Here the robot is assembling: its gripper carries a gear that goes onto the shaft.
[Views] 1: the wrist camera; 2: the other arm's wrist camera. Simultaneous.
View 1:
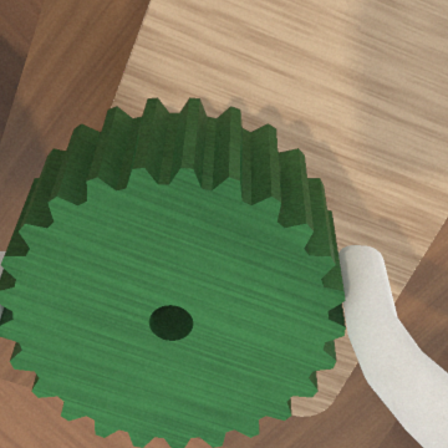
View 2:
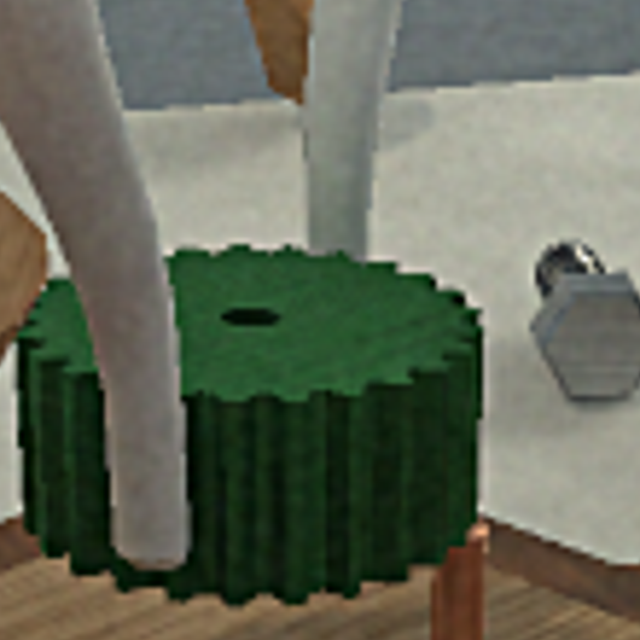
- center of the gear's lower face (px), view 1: (180, 240)
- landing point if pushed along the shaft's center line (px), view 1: (180, 238)
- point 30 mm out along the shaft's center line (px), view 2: (469, 252)
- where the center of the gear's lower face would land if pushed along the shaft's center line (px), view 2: (252, 512)
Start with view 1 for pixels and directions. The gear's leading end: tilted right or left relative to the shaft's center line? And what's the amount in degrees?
0 degrees
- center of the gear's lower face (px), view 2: (252, 509)
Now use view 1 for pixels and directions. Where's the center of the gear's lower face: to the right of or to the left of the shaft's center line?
left
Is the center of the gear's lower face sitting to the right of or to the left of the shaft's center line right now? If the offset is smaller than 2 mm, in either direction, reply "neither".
left
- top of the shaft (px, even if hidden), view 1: (218, 347)
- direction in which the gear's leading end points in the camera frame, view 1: [0.00, -0.55, 0.84]
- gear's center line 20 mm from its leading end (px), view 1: (171, 316)
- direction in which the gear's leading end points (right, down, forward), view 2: [-0.05, 0.89, 0.44]
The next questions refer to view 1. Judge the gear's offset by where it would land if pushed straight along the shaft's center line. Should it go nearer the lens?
No
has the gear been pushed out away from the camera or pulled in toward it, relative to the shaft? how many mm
pulled in toward the camera, 21 mm
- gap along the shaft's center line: 0 mm
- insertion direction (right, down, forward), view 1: [0.00, -0.55, 0.84]
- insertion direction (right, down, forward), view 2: [-0.05, 0.89, 0.44]
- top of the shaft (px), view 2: (460, 523)
